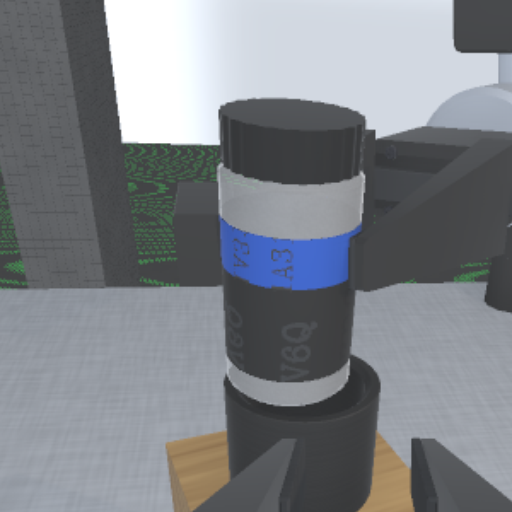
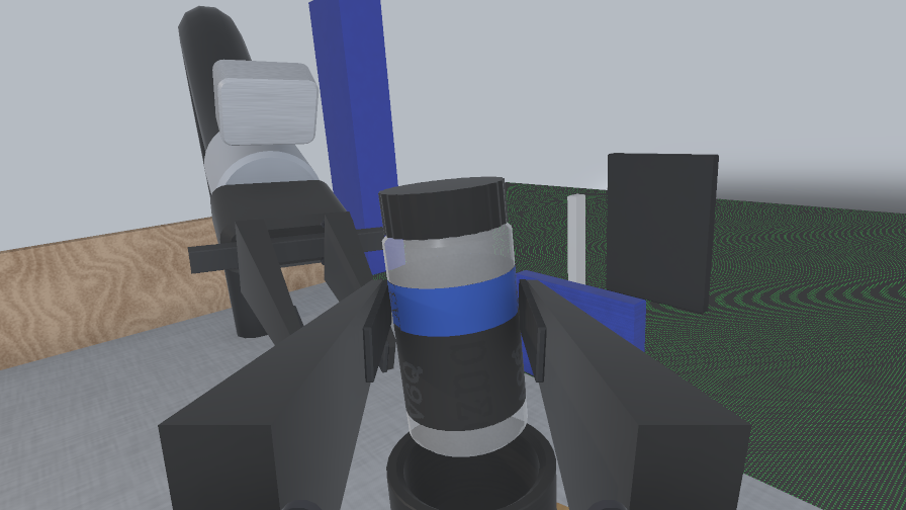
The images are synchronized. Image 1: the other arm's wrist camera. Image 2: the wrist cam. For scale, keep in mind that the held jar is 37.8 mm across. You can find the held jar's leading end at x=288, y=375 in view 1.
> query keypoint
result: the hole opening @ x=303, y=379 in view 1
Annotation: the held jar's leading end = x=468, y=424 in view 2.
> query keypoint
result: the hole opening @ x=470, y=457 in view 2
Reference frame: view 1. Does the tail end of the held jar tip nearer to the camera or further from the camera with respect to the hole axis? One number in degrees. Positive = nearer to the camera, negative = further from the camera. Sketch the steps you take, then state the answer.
Leading end at x=288, y=375
50 mm back along its center line: x=291, y=218
If it were straight, that would be at x=288, y=215
The difference has a component of 2.9 px nearer to the camera
At about 1.06 px/mm, that's 2.9 / 1.06 = 2.7 mm
Its tail end leans asin(2.7 / 50) = 3° that way, so its leading end points further from the camera
So: +3
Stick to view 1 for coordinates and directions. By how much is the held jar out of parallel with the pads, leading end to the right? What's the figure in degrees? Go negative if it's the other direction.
-6
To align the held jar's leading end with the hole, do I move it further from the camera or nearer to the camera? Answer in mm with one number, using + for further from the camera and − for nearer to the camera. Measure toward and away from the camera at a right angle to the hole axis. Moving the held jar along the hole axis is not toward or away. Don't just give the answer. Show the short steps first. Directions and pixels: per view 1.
View 1: leading end at x=288, y=375, hole at x=303, y=379
View 2: leading end at x=468, y=424, hole at x=470, y=457
Let g be the gap along the axis, d the offset away from view 1's camera, and s the offset to the right in view 1
s ≈ -4.7 mm
In view 1 it looks 1.3 mm out along the axis: 0.87 g + 0.5 d + 0.01 s = 1.3
In view 2 it looks 9.9 mm out along the axis: 0.8 g - 0.51 d - 0.32 s = 9.9
Solving: g = 5.8 mm, d = -7.4 mm
So: +7.4
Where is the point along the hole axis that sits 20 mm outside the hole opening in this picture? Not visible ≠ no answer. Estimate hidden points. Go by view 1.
x=303, y=324
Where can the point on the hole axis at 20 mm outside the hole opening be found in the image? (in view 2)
x=466, y=399
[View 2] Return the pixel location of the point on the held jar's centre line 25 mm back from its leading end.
x=460, y=351
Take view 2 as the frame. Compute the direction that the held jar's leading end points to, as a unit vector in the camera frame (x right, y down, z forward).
[0.11, 0.97, 0.23]
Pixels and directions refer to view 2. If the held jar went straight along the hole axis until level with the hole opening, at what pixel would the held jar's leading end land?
x=469, y=439
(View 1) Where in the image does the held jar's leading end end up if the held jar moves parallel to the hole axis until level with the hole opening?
x=288, y=390
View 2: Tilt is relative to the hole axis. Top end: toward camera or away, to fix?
toward
